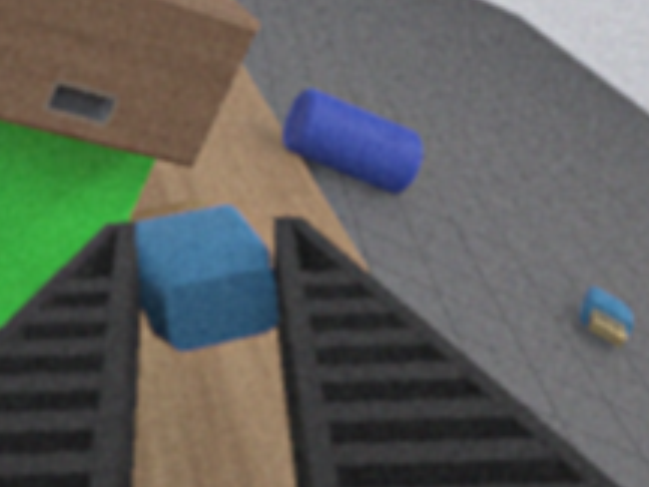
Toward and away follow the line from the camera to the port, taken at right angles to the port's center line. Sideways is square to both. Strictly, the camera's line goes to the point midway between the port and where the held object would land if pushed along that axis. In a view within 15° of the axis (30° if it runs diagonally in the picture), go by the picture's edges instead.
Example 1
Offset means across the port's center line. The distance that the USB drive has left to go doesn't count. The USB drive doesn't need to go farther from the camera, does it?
No, it doesn't.
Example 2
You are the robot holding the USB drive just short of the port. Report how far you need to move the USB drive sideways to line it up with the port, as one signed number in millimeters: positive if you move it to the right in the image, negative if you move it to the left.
-2.1 mm
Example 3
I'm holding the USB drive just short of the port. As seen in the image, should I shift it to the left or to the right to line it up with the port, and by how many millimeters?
To the left, 2.1 mm
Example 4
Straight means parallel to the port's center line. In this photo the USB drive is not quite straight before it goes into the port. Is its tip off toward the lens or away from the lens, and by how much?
Away from the lens, 18°
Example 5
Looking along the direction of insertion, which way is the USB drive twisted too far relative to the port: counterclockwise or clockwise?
counterclockwise
